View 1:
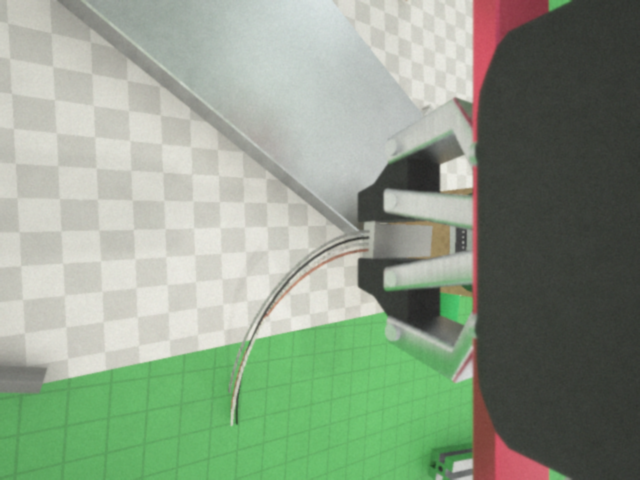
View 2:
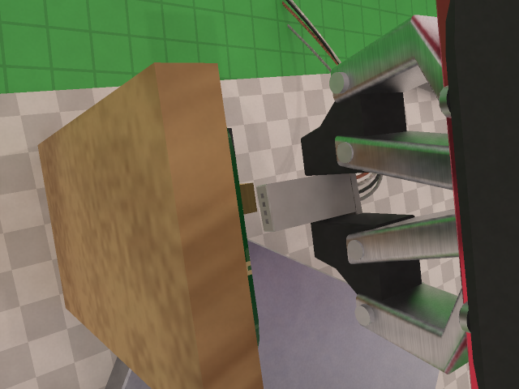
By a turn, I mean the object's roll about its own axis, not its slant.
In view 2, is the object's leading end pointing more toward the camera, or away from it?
toward
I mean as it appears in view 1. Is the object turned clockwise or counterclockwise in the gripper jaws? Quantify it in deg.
clockwise, 5°
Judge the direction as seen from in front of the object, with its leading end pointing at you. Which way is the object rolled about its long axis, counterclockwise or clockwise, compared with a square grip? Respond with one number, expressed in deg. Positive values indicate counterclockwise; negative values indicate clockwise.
5
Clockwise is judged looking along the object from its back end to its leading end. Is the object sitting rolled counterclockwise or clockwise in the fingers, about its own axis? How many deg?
clockwise, 5°
